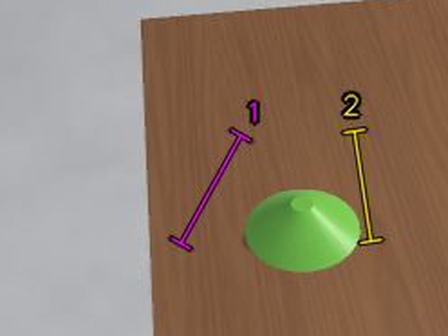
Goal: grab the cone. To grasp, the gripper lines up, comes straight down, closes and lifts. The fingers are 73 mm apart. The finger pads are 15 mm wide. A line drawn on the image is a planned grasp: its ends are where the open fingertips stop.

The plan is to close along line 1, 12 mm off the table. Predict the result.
The fingers miss it, and close on air.
